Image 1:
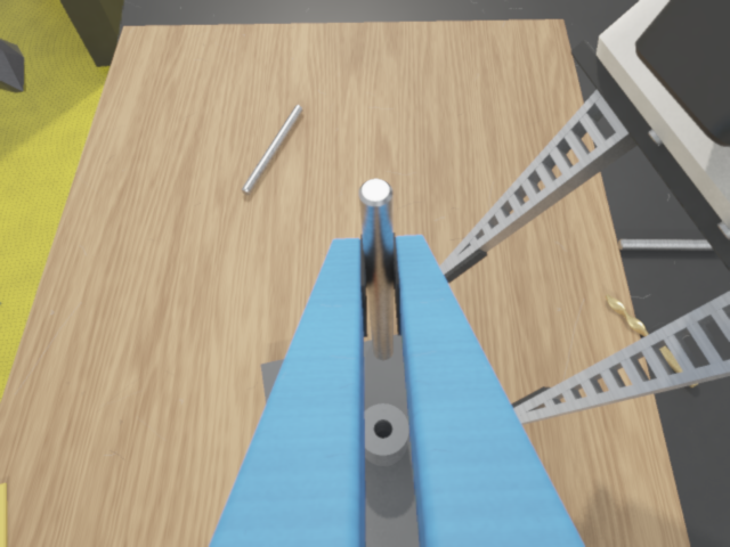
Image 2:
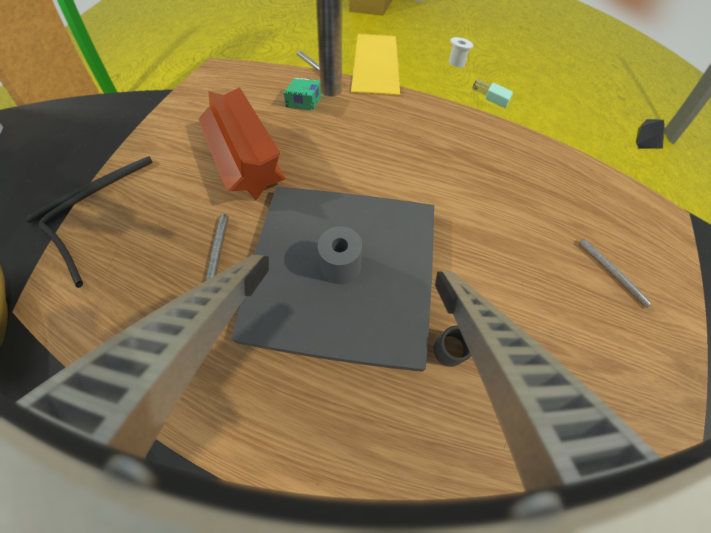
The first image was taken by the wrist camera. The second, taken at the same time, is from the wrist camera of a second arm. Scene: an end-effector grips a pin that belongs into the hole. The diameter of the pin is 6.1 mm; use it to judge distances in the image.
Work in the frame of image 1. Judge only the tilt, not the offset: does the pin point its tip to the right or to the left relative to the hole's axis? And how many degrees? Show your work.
Tip at (383, 351)
50 mm back along its center line: (378, 261)
If it were straight, that would be at (381, 263)
The difference has a component of 2.3 px to the left
At about 4.76 px/mm, that's 2.3 / 4.76 = 0.5 mm
Its back end leans asin(0.5 / 50) = 1° that way, so its tip points to the right
Final answer: 1° right
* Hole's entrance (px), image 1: (383, 428)
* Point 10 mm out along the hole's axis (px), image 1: (383, 422)
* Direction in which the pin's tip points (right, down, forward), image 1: [0.03, 0.49, 0.87]
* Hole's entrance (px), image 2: (339, 245)
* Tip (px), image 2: (331, 92)
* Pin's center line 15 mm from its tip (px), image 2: (330, 46)
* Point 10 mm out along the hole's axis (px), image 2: (339, 234)
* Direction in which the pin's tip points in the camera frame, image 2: [-0.02, 0.43, 0.90]
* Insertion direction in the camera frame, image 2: [-0.01, 0.43, 0.90]
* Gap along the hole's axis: 88.5 mm
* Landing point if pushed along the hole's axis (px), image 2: (339, 246)
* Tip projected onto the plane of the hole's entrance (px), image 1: (385, 428)
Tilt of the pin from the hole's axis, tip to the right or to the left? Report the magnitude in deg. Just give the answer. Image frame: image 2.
1° left
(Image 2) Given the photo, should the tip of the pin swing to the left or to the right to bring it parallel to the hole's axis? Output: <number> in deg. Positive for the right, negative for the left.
1
